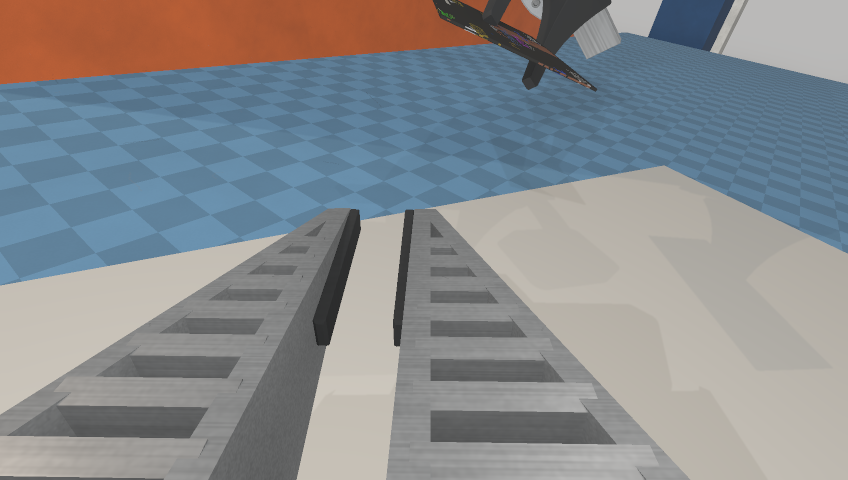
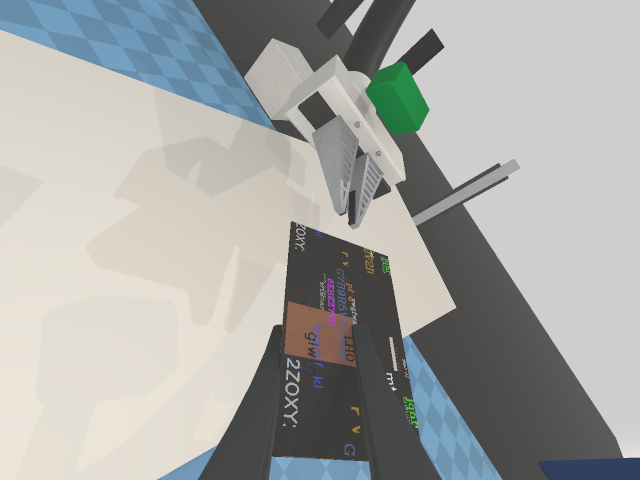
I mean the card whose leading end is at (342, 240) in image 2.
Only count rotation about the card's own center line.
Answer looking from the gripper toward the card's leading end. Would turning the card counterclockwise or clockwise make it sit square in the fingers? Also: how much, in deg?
29° counterclockwise
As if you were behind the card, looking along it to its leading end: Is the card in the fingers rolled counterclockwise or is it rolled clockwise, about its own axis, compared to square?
clockwise
